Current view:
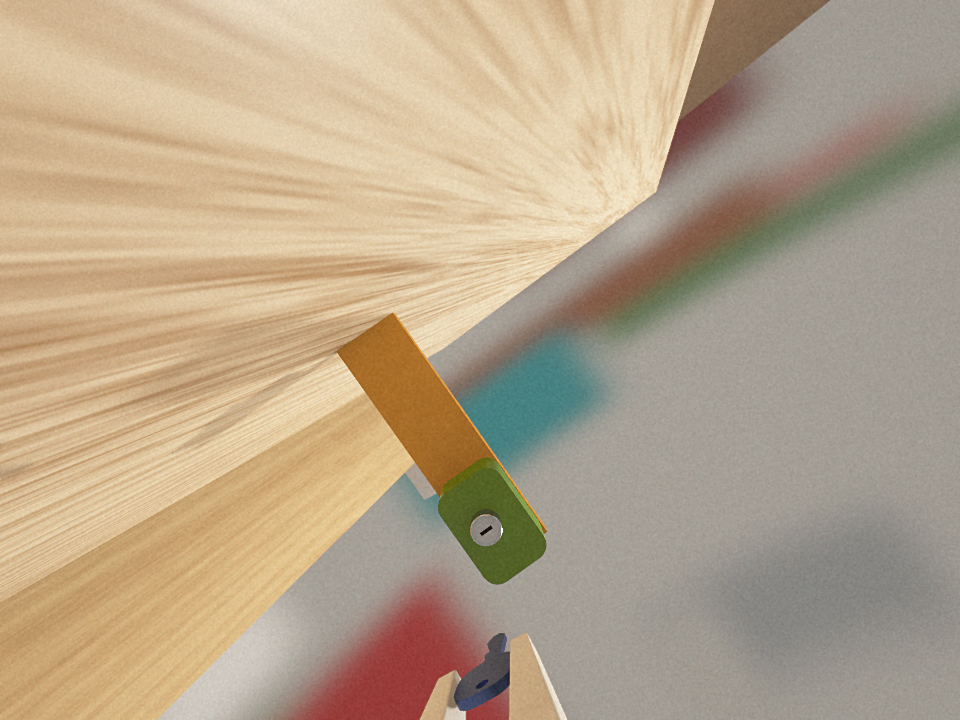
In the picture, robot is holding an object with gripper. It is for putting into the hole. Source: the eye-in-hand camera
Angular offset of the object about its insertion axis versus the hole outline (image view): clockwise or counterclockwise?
clockwise

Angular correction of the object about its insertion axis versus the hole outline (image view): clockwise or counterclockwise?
counterclockwise

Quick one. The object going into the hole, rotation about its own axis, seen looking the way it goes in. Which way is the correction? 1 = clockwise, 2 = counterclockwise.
2

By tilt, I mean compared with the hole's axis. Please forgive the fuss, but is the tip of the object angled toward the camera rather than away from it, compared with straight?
No

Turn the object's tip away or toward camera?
toward

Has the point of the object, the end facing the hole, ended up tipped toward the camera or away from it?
Away from it

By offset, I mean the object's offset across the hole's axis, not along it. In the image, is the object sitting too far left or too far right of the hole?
Right

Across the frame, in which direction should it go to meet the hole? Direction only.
left

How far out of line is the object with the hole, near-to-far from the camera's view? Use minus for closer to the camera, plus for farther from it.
+4.2 mm

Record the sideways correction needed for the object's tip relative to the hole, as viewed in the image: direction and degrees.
Left, 8°

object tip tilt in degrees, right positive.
8

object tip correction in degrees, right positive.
-8
